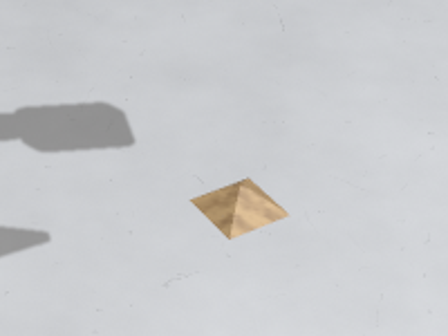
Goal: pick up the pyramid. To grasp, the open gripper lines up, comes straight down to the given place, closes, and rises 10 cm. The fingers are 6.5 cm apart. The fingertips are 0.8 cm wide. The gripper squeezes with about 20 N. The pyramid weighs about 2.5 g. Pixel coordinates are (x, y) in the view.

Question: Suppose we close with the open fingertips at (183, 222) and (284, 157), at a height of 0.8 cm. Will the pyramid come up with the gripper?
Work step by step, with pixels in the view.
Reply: Way in: clear.
The fingers overlap it by 0.4 cm from their tips.
They meet a corner or a slope.
That's too steep for friction to hold.
Answer: No.
